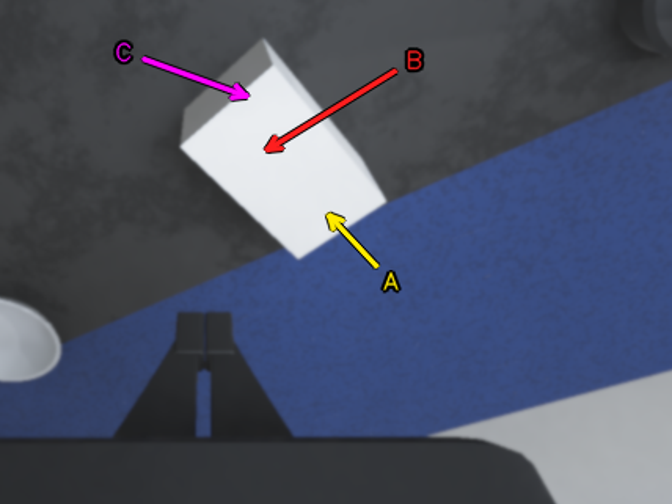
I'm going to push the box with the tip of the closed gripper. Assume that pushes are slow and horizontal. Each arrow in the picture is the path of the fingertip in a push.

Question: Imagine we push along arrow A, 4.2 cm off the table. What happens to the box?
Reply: It slides along with almost no turn.
